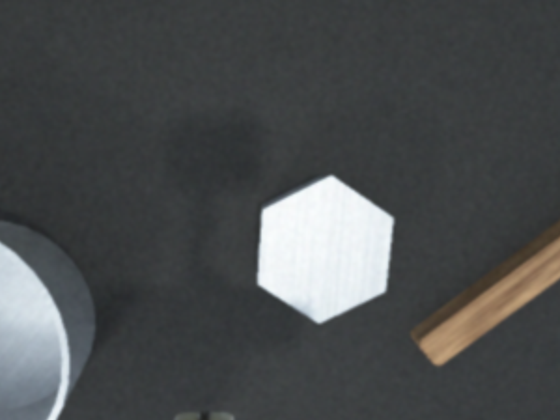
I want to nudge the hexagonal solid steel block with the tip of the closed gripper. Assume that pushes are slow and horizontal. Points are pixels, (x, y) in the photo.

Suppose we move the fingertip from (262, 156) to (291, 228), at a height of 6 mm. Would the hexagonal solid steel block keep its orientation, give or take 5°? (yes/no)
no
